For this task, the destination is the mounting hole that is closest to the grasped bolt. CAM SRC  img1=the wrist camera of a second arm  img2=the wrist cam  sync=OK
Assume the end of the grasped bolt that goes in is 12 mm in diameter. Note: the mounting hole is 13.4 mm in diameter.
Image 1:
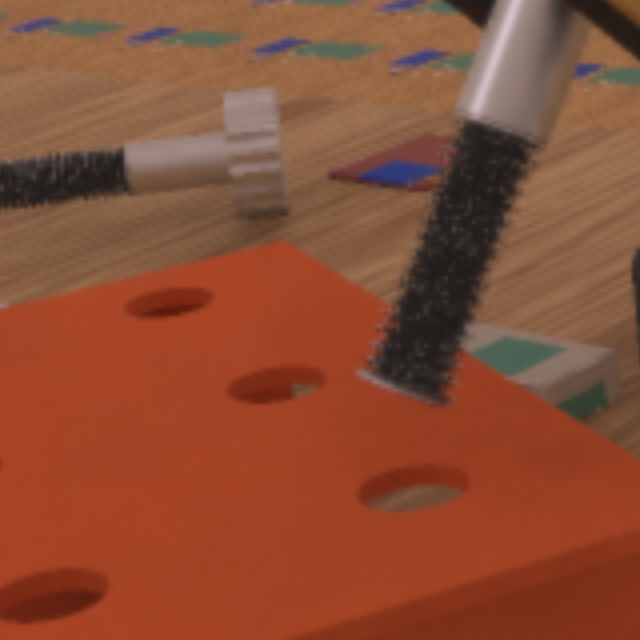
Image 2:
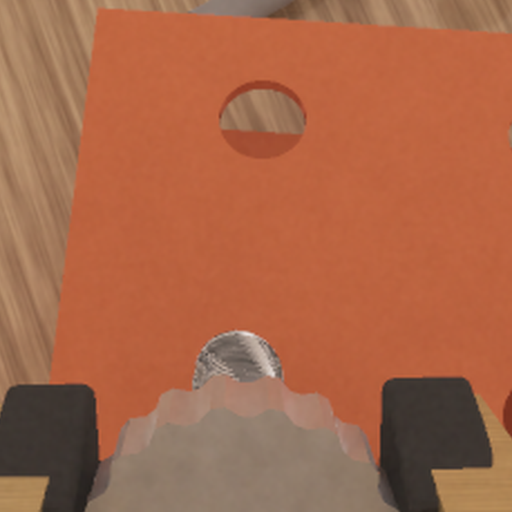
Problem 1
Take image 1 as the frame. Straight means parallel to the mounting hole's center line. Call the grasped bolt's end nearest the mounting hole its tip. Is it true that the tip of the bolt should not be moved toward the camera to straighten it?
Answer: Yes
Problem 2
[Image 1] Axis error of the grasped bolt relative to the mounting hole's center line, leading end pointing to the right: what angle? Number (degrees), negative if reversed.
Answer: -28
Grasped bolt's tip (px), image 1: (402, 393)
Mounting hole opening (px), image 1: (413, 487)
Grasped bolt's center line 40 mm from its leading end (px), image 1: (523, 70)
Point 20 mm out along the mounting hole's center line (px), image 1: (393, 326)
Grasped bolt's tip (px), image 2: (238, 372)
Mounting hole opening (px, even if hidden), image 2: (239, 395)
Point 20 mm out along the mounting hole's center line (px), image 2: (237, 352)
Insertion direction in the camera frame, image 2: [0.02, 0.31, 0.95]
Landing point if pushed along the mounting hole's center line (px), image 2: (239, 396)
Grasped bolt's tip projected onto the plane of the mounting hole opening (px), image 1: (414, 487)
